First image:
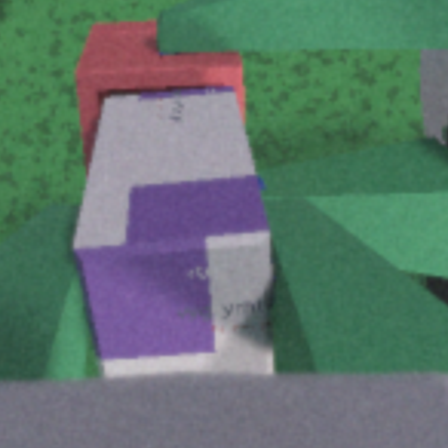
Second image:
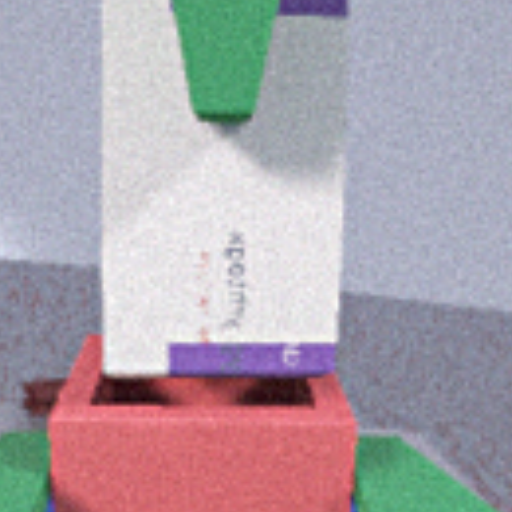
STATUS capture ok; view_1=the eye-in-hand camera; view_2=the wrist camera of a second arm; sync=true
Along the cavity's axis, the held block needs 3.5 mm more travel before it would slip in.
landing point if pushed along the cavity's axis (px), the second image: (213, 378)
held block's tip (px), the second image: (213, 348)

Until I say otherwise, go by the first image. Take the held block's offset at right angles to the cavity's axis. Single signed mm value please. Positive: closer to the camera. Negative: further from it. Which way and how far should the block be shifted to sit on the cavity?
-1.2

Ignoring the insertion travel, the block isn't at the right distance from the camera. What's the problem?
It's too close to the camera.

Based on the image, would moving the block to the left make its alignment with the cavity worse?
No
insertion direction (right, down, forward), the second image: [-0.01, 0.95, 0.32]
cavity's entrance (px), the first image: (163, 145)

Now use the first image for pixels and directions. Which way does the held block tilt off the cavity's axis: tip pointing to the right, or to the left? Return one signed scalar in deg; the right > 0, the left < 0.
0
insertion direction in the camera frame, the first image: [0.00, -0.44, 0.90]
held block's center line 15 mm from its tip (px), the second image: (215, 215)
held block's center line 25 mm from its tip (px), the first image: (177, 215)

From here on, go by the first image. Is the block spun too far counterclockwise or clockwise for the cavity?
Counterclockwise
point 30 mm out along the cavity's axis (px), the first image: (162, 227)
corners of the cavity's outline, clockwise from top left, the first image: (95, 90), (223, 83), (226, 196), (106, 202)
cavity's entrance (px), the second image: (203, 371)
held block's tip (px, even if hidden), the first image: (175, 147)
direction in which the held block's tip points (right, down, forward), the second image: [-0.01, 0.95, 0.32]

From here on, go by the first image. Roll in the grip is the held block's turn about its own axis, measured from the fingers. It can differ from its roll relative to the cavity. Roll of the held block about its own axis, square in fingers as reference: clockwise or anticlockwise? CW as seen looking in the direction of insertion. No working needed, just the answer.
anticlockwise
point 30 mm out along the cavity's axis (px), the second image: (207, 108)
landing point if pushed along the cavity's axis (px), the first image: (175, 139)
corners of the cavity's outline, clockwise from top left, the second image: (111, 341), (296, 344), (317, 408), (88, 405)

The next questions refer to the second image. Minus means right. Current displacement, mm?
-1.1 mm
